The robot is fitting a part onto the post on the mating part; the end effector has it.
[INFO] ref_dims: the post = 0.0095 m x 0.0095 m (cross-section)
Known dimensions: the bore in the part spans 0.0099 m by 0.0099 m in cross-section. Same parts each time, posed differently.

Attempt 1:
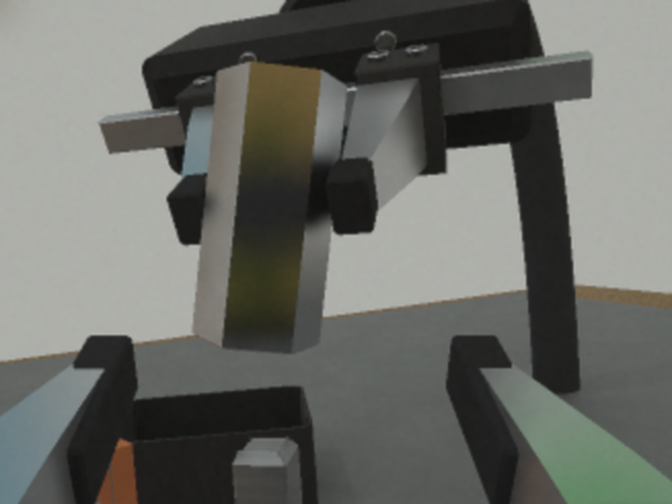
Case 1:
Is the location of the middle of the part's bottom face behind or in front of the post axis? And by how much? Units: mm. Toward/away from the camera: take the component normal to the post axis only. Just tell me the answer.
2 mm behind
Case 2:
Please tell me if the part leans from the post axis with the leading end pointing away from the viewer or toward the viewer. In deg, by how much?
1 deg away
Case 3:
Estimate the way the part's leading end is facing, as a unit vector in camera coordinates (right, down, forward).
[-0.10, 0.99, 0.05]
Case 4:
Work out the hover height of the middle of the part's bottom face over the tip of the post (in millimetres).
18

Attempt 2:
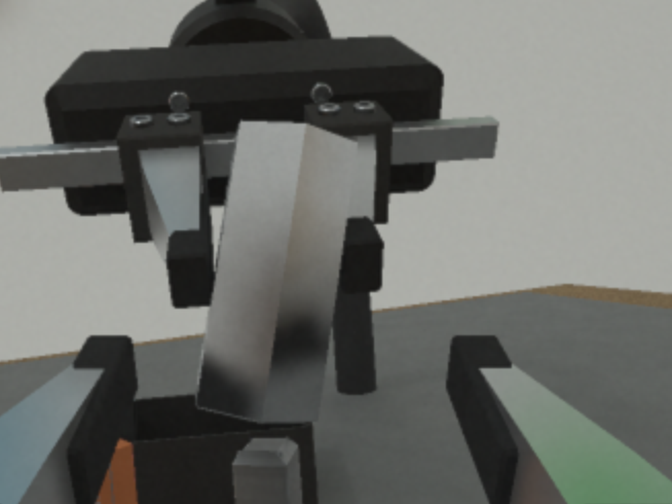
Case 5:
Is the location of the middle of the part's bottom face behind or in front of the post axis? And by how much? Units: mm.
4 mm in front
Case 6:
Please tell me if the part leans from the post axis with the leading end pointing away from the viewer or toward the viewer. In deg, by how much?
6 deg toward
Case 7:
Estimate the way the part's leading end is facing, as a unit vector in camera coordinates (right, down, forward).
[-0.15, 0.99, -0.07]
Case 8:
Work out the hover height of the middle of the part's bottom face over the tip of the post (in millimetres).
8

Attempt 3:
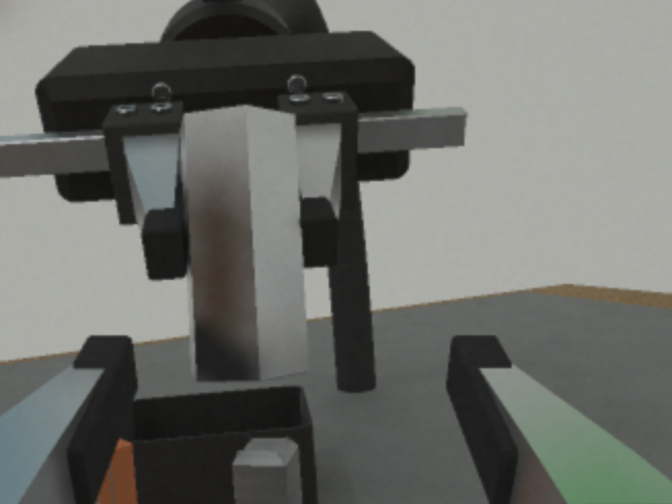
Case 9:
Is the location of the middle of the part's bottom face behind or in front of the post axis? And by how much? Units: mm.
4 mm behind
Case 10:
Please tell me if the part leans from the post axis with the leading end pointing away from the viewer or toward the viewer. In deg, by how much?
5 deg toward
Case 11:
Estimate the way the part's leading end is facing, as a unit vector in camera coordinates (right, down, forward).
[0.06, 1.00, -0.06]
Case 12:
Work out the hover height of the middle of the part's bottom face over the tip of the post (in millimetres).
11

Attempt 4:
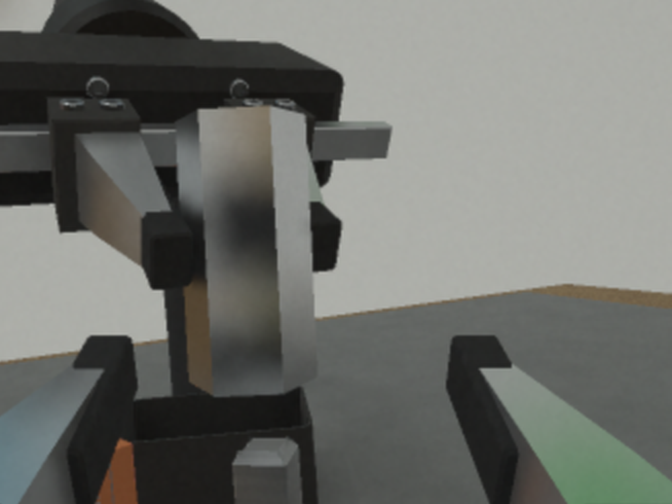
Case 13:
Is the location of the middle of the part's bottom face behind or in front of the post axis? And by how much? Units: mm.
1 mm behind
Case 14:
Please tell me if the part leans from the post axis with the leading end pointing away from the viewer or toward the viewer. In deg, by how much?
0 deg
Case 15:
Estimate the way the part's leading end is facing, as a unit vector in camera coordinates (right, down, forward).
[0.05, 1.00, 0.03]
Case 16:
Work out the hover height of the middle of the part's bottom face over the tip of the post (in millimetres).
11
